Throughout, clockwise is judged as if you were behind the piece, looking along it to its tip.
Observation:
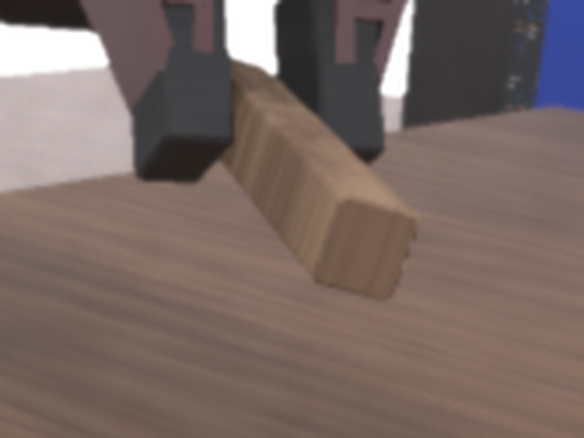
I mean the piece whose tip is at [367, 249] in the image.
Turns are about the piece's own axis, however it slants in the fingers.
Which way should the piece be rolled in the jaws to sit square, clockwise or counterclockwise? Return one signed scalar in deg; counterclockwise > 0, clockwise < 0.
-10

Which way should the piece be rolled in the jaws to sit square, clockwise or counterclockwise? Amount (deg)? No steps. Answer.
10 degrees clockwise
